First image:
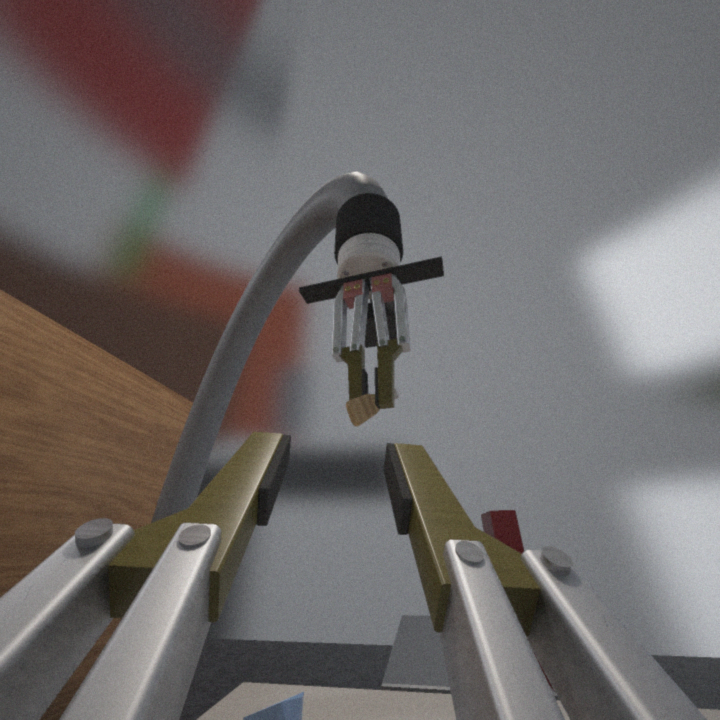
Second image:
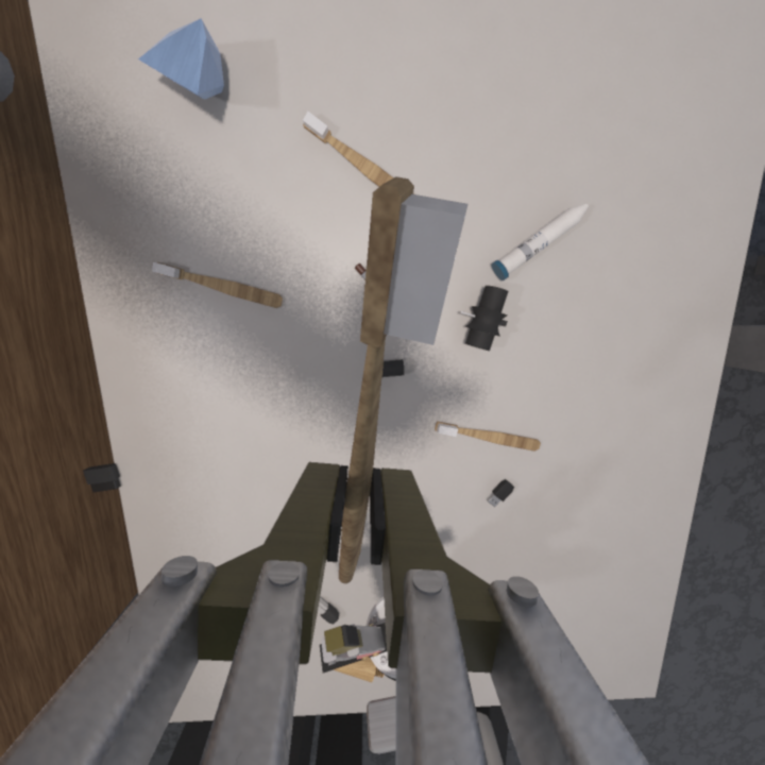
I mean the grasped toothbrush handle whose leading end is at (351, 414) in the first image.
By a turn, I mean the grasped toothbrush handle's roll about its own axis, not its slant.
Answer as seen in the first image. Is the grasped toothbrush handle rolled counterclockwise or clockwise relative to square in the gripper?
counterclockwise
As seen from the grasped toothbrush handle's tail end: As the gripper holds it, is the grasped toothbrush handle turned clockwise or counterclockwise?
clockwise
